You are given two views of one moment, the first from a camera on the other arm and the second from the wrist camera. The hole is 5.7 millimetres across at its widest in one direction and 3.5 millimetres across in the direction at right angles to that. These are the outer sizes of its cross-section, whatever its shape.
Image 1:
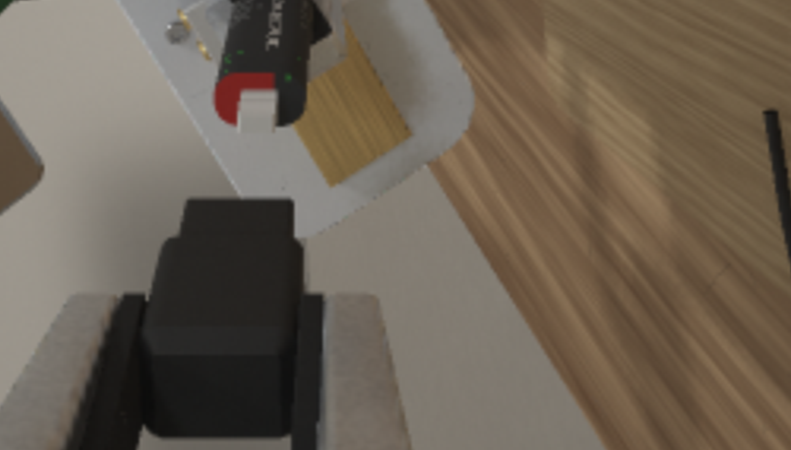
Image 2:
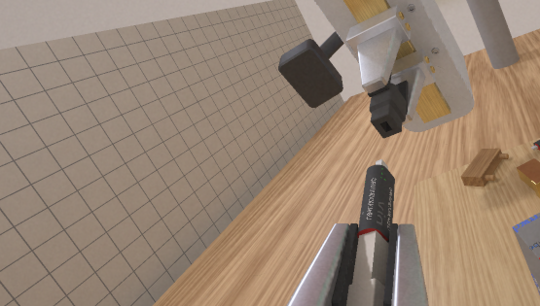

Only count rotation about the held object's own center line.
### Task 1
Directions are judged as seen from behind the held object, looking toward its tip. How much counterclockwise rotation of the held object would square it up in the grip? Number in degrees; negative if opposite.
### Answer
-27.6
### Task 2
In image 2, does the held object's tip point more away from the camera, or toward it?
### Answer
away
